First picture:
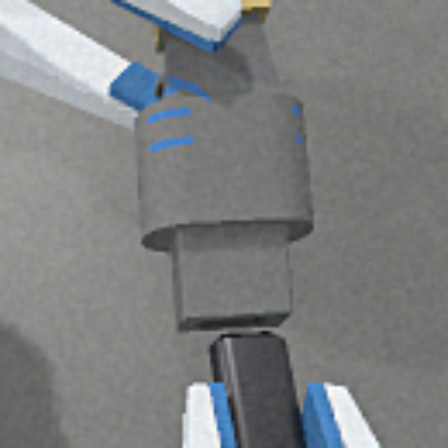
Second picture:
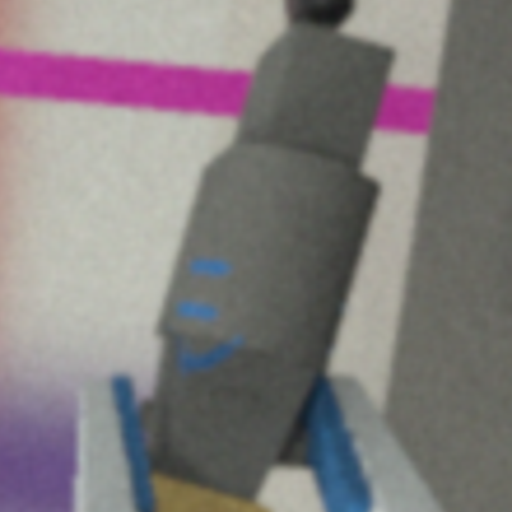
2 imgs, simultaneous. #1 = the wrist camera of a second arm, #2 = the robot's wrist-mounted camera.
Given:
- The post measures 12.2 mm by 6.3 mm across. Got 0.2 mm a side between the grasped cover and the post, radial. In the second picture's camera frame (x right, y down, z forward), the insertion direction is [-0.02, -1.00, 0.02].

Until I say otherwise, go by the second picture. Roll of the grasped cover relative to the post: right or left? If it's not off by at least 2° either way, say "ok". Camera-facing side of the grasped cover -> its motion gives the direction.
Right

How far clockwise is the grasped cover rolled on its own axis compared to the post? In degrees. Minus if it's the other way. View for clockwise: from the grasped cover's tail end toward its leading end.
4

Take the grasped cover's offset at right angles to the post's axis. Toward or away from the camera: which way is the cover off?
Toward the camera

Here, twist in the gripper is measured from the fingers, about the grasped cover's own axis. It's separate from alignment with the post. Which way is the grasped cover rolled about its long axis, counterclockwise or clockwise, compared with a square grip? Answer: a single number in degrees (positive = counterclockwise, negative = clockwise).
0
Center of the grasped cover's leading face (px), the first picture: (233, 323)
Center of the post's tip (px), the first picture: (245, 337)
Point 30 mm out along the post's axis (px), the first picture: (217, 183)
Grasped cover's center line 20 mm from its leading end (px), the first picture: (223, 201)
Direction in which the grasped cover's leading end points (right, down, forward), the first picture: [0.05, 0.99, -0.14]
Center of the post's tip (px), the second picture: (320, 34)
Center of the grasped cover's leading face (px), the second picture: (323, 53)
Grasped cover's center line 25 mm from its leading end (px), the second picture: (259, 271)
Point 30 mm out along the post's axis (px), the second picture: (327, 303)
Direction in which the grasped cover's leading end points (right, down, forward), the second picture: [0.28, -0.96, -0.01]
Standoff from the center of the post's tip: 3 mm
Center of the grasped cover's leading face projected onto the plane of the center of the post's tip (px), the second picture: (323, 30)
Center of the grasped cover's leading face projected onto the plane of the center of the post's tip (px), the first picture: (235, 337)

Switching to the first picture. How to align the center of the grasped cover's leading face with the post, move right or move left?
Right
